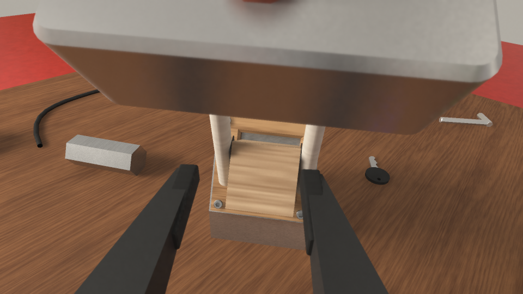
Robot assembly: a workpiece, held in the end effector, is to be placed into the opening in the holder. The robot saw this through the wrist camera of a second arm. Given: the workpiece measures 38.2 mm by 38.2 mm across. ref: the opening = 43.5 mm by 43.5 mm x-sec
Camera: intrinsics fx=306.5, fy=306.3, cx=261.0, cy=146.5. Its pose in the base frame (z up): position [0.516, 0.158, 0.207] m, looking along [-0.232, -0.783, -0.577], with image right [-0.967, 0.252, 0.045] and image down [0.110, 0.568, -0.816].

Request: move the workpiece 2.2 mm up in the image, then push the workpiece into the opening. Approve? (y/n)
Yes. It's already straight, so go ahead.
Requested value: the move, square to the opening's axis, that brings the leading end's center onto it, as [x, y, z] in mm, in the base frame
[0.3, -1.3, 1.8]
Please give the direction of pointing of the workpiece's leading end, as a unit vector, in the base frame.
[-0.31, -0.79, -0.53]
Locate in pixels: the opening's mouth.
(267, 165)
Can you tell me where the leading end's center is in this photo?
(267, 169)
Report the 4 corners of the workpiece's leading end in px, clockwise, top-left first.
(242, 139), (298, 145), (291, 200), (237, 193)
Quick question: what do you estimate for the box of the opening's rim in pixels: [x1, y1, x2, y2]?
[234, 132, 301, 199]
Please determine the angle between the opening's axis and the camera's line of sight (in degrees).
7 deg
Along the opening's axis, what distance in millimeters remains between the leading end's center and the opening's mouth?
Unclear from nearly end-on: probably 2 to 25 mm. A side view would help.
